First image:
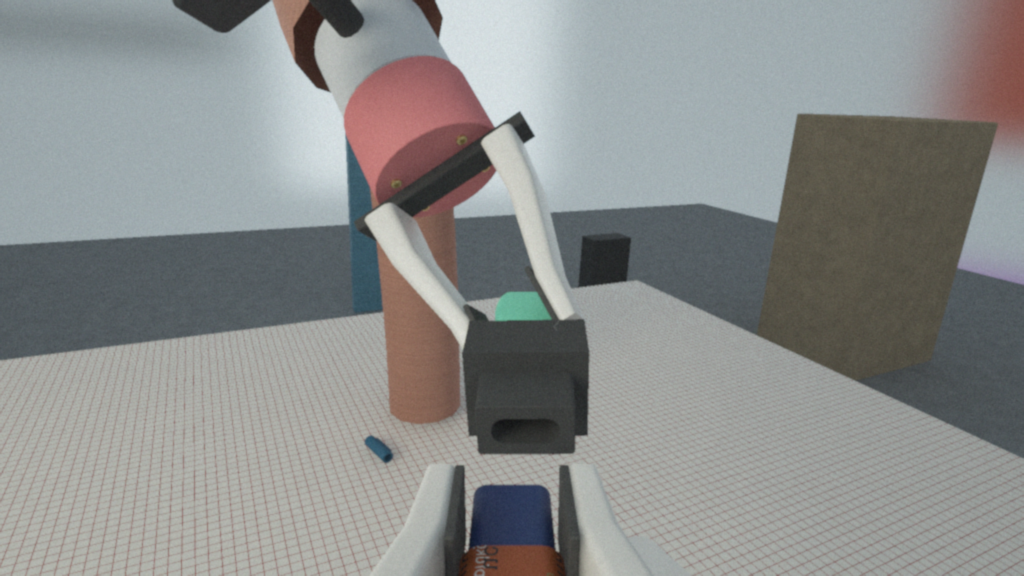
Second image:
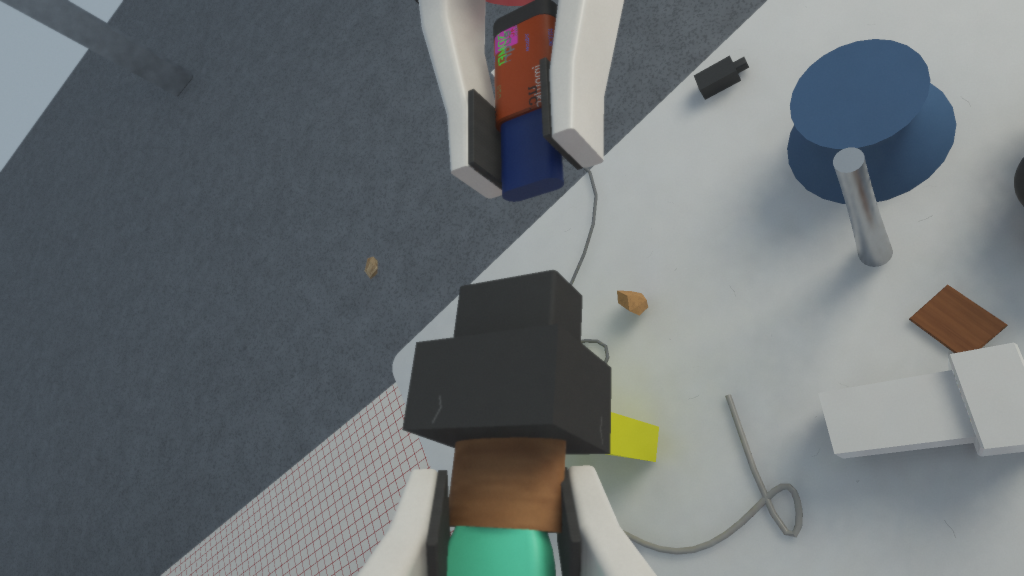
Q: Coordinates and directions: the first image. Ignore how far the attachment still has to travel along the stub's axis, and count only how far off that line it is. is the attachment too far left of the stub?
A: no
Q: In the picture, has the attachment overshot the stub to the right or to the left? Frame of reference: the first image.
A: It has overshot to the right.
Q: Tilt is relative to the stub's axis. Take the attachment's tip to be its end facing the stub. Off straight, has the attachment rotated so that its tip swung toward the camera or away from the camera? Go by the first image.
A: Away from the camera
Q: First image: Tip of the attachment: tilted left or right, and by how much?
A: Left by 2°
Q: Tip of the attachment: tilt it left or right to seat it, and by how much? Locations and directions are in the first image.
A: Right by 2°
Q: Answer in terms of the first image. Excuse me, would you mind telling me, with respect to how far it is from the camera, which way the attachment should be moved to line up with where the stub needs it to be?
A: Farther from the camera
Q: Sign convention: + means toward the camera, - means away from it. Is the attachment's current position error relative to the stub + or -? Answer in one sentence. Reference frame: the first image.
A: The error is +.
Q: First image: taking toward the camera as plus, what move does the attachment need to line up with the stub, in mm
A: -1 mm
